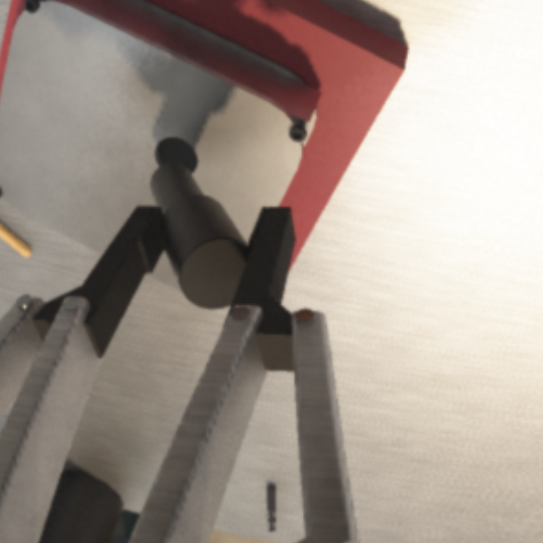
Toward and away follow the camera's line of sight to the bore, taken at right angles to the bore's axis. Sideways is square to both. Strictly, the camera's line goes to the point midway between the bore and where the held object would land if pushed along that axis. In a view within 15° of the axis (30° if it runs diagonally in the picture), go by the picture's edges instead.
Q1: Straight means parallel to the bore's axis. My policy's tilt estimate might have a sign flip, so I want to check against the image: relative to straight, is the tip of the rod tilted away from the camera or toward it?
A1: The tip is tilted away from the camera.
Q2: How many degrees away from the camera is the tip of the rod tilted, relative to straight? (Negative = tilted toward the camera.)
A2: 27°
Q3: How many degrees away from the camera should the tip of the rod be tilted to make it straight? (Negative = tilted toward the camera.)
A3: -27°
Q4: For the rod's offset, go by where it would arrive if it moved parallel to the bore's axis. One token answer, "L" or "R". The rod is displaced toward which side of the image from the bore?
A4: R
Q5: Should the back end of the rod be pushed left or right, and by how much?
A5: Left, 20°
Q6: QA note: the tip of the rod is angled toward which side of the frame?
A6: Left
